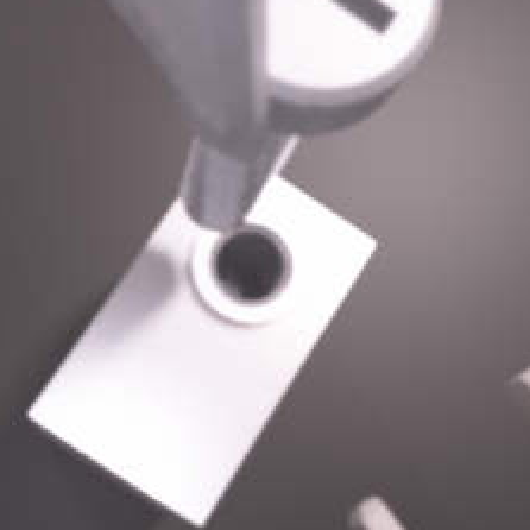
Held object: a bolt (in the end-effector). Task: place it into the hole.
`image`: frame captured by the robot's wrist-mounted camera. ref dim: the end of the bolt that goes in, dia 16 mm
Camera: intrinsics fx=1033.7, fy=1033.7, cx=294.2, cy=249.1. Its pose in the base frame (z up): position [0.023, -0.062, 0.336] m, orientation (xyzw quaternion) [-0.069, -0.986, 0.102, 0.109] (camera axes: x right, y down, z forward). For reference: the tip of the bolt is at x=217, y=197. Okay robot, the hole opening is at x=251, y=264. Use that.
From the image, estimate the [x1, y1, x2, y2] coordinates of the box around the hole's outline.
[215, 229, 286, 299]

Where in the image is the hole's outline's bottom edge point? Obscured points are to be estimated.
x=251, y=299

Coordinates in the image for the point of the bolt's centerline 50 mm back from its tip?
x=251, y=120

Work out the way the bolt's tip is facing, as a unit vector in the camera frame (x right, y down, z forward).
[-0.18, 0.20, 0.96]

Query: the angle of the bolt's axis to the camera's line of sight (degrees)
16°

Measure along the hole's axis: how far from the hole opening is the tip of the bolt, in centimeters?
Hard to tell when looking along the axis: probably 1.20 to 3.70 cm. A side view would help.

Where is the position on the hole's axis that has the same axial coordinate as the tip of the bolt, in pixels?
x=269, y=241

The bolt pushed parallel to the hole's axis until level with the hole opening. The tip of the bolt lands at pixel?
x=204, y=224

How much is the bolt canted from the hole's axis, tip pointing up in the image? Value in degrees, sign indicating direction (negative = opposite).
+1

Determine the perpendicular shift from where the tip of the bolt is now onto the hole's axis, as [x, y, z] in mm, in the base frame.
[-9.4, 10.6, 0.0]

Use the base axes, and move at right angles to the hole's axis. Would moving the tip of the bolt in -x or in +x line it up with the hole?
-x

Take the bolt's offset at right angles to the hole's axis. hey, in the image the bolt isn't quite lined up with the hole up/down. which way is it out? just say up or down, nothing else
up

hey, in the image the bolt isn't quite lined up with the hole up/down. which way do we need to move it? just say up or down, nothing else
down

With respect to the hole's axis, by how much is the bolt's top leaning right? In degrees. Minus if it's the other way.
-1

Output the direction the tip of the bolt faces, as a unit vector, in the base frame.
[-0.02, -0.01, -1.00]
